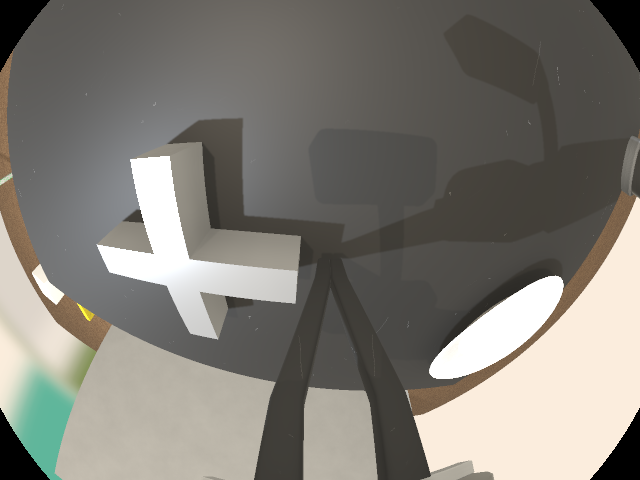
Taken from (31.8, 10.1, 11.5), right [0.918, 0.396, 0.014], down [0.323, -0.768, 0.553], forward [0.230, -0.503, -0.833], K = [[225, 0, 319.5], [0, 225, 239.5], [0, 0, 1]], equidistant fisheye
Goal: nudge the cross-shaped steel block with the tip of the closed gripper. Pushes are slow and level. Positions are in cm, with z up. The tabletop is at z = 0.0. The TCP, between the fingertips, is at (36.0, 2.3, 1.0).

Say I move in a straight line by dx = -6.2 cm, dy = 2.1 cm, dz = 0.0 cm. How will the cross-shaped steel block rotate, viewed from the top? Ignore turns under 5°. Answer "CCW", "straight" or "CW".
CCW

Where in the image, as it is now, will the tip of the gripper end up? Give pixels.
(238, 199)
